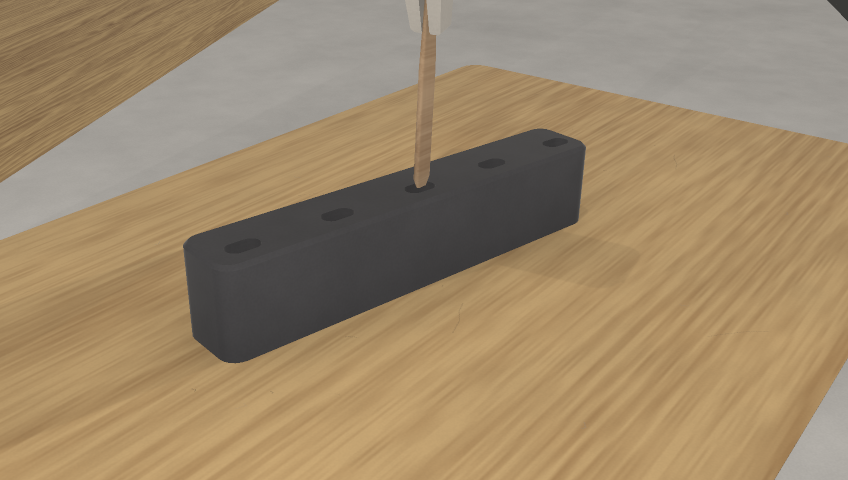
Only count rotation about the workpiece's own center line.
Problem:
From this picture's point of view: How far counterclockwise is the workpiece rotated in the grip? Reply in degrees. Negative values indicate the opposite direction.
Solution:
-13
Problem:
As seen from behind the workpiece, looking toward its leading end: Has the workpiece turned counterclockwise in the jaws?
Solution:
No
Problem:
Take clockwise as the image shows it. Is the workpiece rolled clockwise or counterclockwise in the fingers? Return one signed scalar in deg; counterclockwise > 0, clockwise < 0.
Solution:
-13
